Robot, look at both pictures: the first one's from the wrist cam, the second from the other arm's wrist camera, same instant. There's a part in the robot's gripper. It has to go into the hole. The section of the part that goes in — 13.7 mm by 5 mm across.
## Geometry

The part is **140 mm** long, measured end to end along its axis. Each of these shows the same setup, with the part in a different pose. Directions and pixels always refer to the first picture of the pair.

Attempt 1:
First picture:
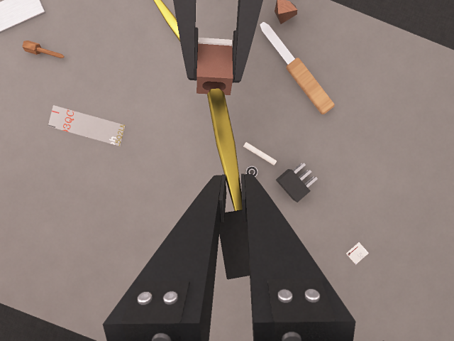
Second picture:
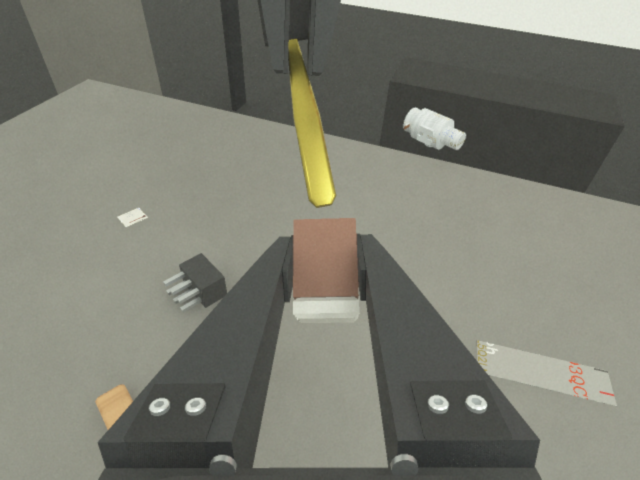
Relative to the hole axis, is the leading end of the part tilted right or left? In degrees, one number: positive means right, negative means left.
-9
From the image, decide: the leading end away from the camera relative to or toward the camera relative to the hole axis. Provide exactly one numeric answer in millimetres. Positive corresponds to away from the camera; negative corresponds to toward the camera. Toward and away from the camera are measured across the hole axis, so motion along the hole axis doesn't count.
-5.3
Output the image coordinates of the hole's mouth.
[214, 86]
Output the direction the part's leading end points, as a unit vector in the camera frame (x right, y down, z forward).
[-0.17, -0.89, 0.42]
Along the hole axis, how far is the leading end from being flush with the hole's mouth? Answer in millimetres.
8.4 mm

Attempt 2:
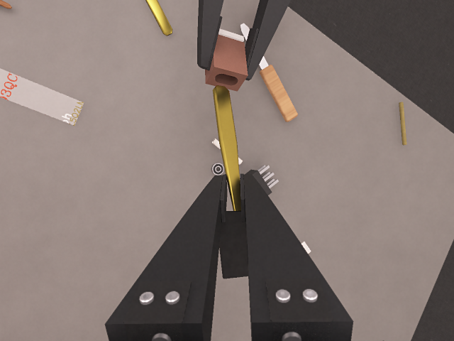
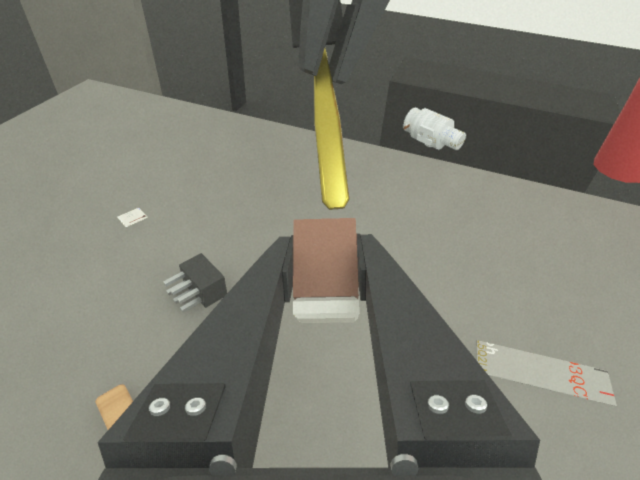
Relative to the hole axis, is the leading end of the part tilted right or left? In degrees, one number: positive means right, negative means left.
-4
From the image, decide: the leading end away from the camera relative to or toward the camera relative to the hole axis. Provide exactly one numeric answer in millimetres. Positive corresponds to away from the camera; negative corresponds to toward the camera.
-2.5
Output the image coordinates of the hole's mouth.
[226, 79]
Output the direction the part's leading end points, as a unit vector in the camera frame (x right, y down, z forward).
[-0.12, -0.91, 0.39]
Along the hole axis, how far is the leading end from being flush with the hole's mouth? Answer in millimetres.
9.0 mm
